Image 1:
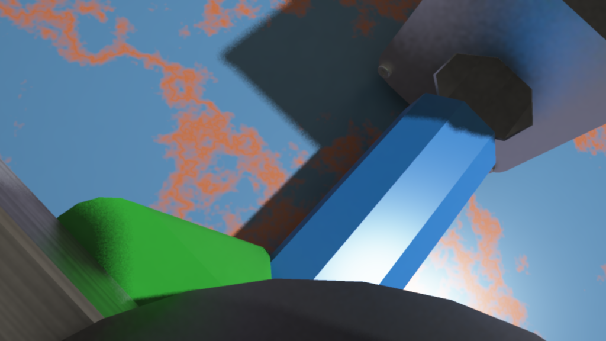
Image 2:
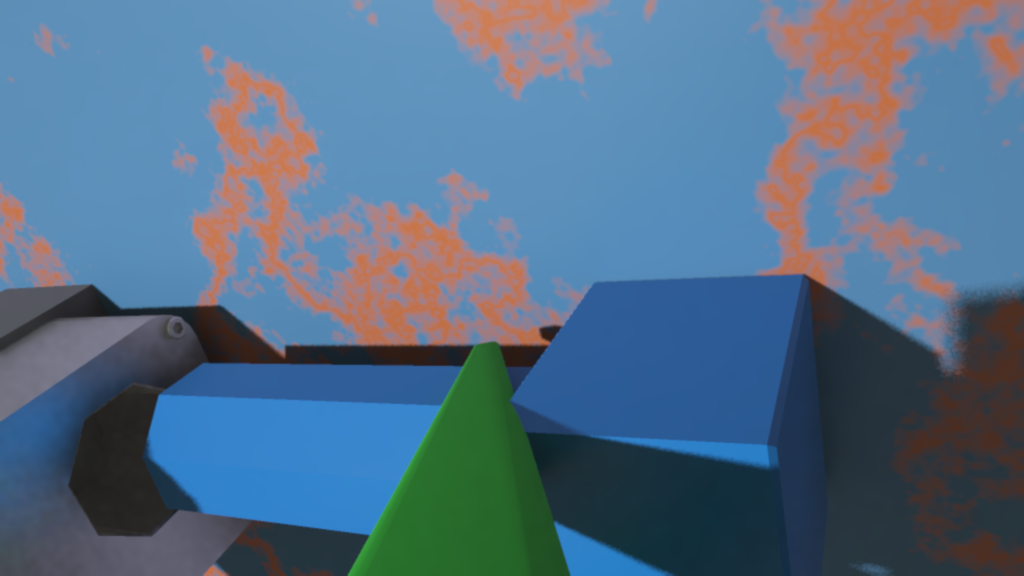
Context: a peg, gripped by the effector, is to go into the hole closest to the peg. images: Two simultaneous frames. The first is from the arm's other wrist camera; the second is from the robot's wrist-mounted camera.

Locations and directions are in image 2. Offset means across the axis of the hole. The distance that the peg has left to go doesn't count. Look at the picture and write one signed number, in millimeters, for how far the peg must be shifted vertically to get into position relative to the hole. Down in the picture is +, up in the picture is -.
+6.5 mm

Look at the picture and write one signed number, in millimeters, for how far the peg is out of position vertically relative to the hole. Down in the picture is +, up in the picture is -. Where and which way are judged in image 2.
-6.5 mm

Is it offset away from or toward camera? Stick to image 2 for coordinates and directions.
Away

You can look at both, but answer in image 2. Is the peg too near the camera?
No
